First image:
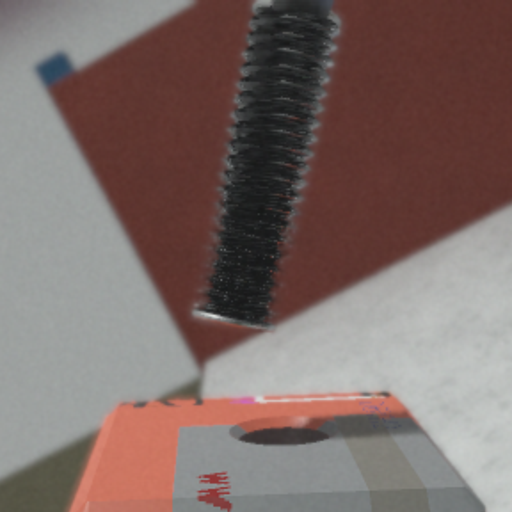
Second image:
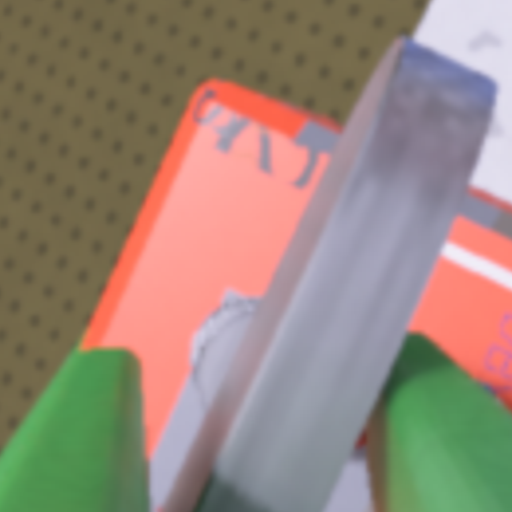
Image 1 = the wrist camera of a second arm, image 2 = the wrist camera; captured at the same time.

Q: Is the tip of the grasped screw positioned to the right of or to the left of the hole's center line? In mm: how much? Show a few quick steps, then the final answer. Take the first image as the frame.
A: Tip at (233, 324), hole at (284, 430)
Gap along the axis ≈ 12.2 mm
Pushed straight in, it lands at (237, 430)
Its miss has a component of 46.7 px left
Scale that way ≈ 8.81 px/mm
Offset = 46.7 / 8.81 = 5.3 mm
Final answer: left, 5.3 mm

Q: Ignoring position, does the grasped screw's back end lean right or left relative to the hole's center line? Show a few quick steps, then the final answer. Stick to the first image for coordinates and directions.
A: Tip at (233, 324)
30 mm back along its center line: (290, 46)
If it were straight, that would be at (223, 35)
The difference has a component of 66.6 px right
At about 9.57 px/mm, that's 66.6 / 9.57 = 7.0 mm
Its back end leans asin(7.0 / 30) = 13° that way, so its tip points left
Final answer: right

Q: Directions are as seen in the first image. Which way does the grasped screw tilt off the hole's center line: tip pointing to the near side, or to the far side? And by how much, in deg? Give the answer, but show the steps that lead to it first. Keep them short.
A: If it were straight, the grasped screw would be seen about 81° from end-on
It's seen about 87° from end-on
Its back end leans 87 - 81 = 6° to the far side, so its tip points to the near side
Final answer: near side, 6°

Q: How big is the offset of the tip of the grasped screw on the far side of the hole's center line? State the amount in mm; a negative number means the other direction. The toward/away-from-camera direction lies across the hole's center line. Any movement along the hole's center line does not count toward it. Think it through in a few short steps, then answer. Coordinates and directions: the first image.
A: Tip at (233, 324), hole at (284, 430)
Gap along the axis ≈ 12.2 mm
Pushed straight in, it lands at (237, 430)
Its miss has a component of 0.5 px to the far side
Scale that way ≈ 2.32 px/mm
Offset = 0.5 / 2.32 = 0.2 mm
Final answer: 0.2
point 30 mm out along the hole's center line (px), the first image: (278, 156)
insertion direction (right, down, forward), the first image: [0.04, 0.97, 0.26]
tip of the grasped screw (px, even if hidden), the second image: (251, 358)
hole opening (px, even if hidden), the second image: (337, 386)
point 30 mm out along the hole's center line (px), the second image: (260, 407)
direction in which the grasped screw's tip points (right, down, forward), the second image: [0.03, 0.16, 0.99]
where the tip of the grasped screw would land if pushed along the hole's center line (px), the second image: (283, 353)

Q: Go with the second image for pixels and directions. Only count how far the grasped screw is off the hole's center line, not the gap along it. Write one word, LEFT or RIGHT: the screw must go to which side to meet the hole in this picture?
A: RIGHT

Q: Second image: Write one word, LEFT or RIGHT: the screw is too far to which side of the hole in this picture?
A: LEFT
